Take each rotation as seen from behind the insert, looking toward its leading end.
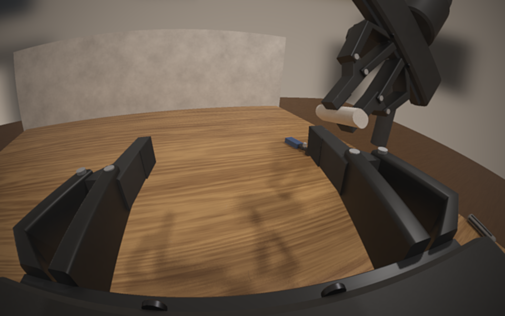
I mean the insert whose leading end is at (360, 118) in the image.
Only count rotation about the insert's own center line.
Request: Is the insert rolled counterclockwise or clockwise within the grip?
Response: clockwise

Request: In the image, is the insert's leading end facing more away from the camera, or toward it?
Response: toward
